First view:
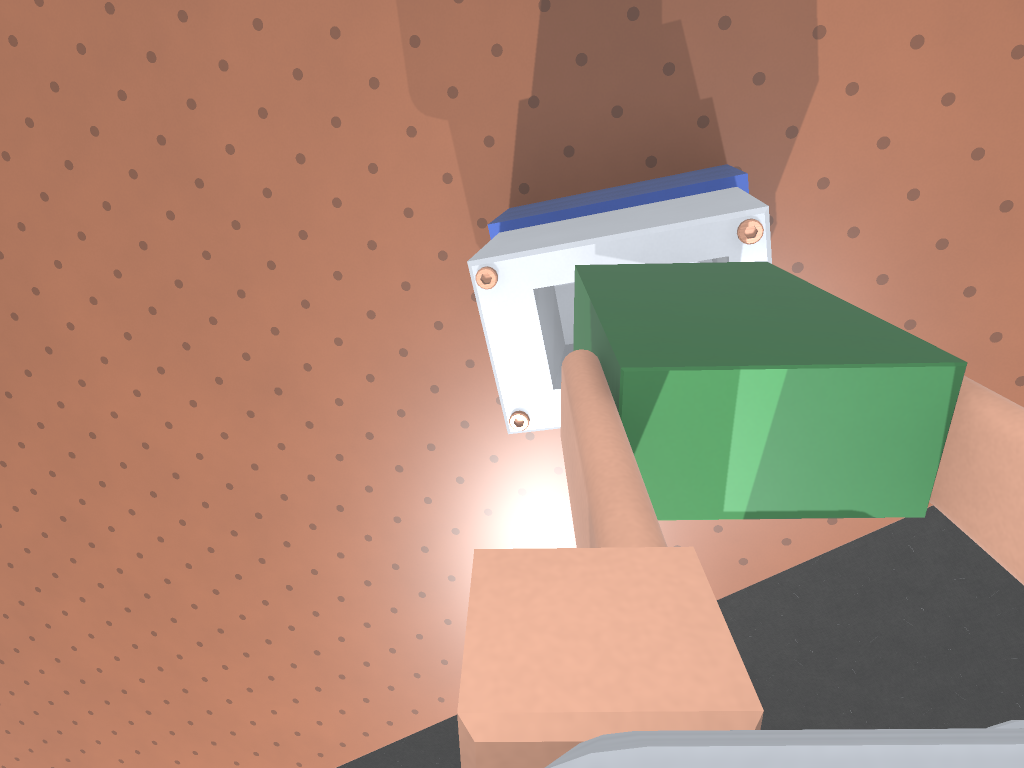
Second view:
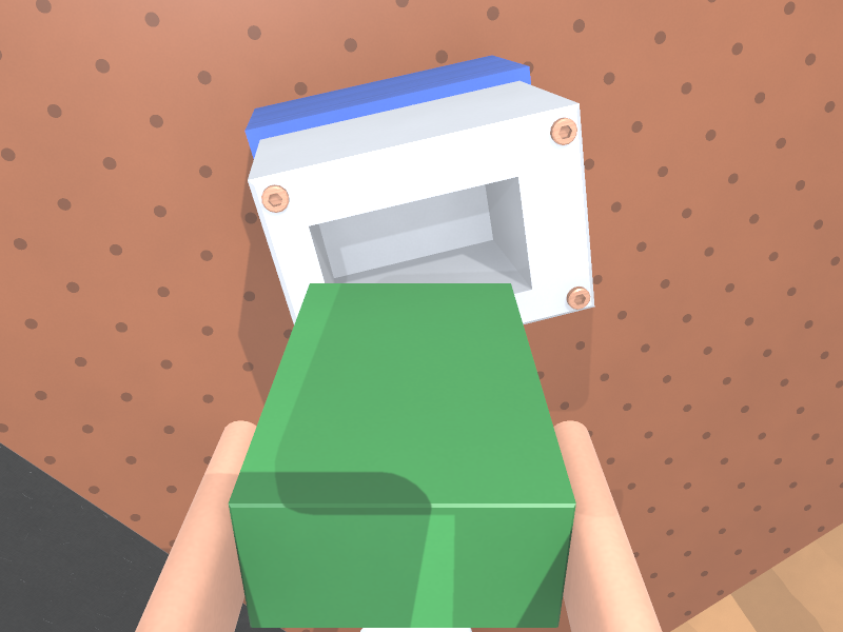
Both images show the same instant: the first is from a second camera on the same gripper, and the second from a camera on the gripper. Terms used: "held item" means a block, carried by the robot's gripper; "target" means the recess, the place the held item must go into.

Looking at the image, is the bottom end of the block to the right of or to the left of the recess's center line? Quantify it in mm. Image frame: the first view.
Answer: Right, 9.0 mm

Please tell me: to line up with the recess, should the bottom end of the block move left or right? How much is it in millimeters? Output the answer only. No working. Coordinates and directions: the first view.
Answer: Left, 9.0 mm

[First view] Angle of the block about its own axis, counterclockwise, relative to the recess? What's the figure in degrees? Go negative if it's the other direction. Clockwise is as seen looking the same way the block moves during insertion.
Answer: -10.9

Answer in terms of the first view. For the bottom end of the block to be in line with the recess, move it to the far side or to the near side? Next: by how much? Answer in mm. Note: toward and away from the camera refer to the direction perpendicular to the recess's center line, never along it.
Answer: Far side, 9.3 mm

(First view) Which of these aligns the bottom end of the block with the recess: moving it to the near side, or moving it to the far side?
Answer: Far side

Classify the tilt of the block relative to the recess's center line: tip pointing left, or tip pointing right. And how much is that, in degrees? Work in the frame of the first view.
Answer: Left, 9.3°

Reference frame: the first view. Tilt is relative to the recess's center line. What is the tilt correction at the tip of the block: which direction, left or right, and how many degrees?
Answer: Right, 9.3°
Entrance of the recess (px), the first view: (635, 327)
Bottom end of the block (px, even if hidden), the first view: (666, 312)
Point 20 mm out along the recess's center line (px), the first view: (636, 350)
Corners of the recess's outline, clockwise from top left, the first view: (533, 289), (728, 256), (737, 366), (553, 389)
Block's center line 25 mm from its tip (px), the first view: (691, 341)
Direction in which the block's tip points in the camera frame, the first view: [0.01, -0.38, 0.93]
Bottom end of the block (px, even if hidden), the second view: (410, 329)
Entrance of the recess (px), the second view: (426, 259)
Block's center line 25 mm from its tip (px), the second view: (409, 384)
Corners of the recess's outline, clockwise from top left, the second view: (308, 226), (518, 176), (532, 289), (340, 337)
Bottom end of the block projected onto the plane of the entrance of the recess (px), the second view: (400, 297)
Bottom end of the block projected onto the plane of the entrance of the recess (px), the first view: (662, 292)

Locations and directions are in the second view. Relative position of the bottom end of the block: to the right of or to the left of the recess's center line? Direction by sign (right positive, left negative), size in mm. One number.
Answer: -10.4
